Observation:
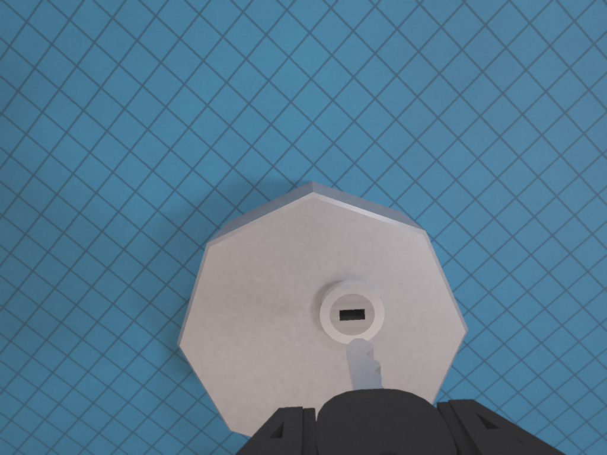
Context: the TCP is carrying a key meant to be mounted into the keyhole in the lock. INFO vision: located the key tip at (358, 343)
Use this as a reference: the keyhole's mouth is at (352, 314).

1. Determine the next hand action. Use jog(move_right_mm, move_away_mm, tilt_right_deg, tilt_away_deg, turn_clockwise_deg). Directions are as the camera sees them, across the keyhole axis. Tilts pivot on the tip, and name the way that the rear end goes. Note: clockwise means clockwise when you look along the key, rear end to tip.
jog(0.2, -0.1, 0, 0, 0)
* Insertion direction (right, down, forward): [0.01, -0.21, 0.98]
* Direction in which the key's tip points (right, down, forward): [0.01, -0.21, 0.98]
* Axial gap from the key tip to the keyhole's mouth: 14.9 mm
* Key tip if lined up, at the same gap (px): (359, 342)
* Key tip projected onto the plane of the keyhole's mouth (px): (351, 315)
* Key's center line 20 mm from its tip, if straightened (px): (372, 398)
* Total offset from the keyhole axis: 0.2 mm
